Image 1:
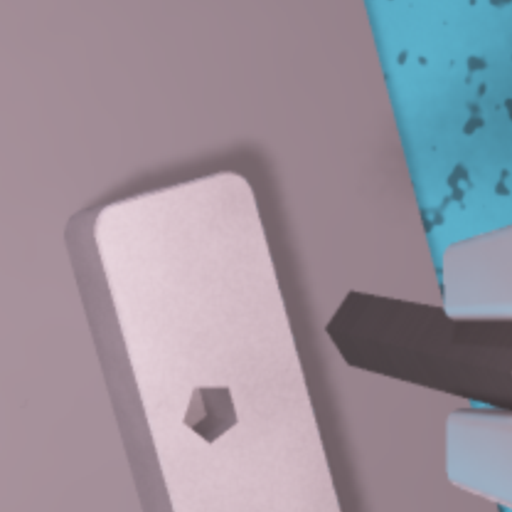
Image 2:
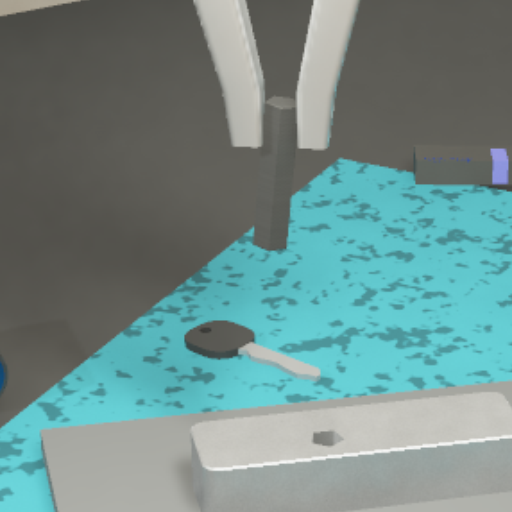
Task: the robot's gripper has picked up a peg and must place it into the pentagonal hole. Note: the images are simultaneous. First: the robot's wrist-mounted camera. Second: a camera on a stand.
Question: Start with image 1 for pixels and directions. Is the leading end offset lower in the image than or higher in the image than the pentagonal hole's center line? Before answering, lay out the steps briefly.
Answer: Leading end at [358, 327], pentagonal hole at [210, 412]
Gap along the axis ≈ 64.1 mm
Pushed straight in, it lands at [187, 320]
Its miss has a component of 88.5 px up in the image
Scale that way ≈ 6.06 px/mm
Offset = 88.5 / 6.06 = 14.6 mm
Final answer: Higher

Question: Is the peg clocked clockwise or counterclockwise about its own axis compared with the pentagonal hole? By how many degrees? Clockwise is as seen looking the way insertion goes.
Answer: Clockwise, 16°

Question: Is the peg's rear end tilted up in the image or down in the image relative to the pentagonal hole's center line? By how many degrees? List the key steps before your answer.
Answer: Leading end at [358, 327]
30 mm back along its center line: [487, 357]
If it were straight, that would be at [480, 332]
The difference has a component of 23.5 px down in the image
At about 9.26 px/mm, that's 23.5 / 9.26 = 2.5 mm
Its rear end leans asin(2.5 / 30) = 5° that way, so its leading end points up in the image
Final answer: Down, 5°

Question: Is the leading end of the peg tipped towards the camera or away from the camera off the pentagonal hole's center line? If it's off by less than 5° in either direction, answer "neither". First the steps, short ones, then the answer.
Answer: Leading end at [358, 327]
30 mm back along its center line: [487, 357]
If it were straight, that would be at [480, 332]
The difference has a component of 10.6 px away from the camera
At about 8.02 px/mm, that's 10.6 / 8.02 = 1.3 mm
Its rear end leans asin(1.3 / 30) = 2° that way, so its leading end points towards the camera
Final answer: neither

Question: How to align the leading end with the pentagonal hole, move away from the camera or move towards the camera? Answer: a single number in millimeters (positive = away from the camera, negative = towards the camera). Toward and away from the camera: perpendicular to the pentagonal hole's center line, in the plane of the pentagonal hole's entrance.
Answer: 6.0

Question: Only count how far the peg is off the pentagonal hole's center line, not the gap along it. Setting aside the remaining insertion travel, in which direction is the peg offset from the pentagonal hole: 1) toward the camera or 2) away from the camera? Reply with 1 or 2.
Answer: 1

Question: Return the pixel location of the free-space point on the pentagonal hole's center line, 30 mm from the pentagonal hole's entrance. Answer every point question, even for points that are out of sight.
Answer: [281, 426]

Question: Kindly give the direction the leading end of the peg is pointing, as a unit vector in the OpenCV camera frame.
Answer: [-0.41, -0.08, 0.91]

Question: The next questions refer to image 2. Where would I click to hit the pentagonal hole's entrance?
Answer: [326, 438]

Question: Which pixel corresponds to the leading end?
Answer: [270, 245]

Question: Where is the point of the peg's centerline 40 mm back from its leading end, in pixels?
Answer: [281, 110]

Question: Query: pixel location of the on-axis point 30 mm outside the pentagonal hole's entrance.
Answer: [326, 348]

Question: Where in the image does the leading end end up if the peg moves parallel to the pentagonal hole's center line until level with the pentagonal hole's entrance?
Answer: [273, 443]

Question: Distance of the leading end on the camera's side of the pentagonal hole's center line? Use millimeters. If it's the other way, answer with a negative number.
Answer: 2.6
